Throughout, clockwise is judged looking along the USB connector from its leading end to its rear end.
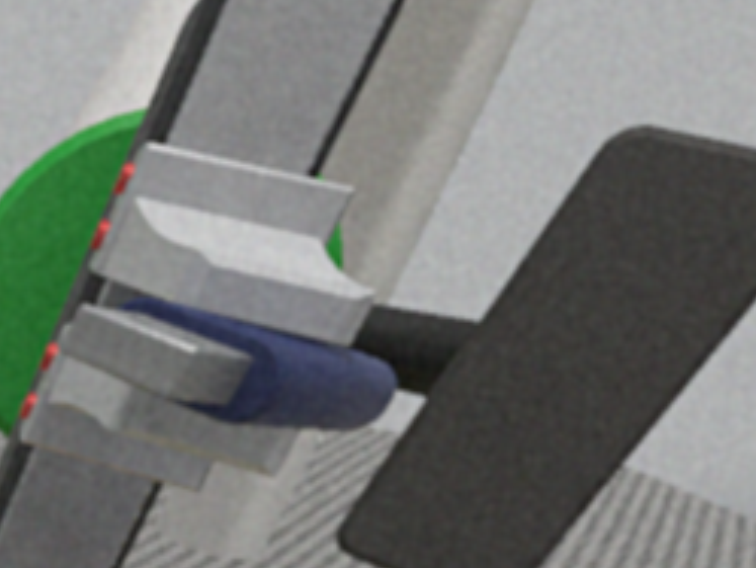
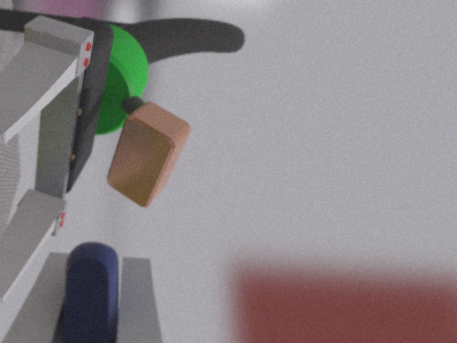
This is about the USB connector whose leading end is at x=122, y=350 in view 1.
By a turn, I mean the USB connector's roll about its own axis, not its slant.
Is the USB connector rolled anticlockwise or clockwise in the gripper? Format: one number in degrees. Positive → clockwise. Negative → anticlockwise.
4
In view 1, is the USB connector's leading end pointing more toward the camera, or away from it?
Toward
